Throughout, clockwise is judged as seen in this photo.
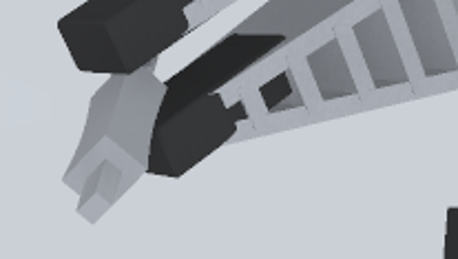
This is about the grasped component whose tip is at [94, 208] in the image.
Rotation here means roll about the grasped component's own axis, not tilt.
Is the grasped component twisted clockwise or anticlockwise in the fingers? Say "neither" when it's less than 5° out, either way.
Anticlockwise
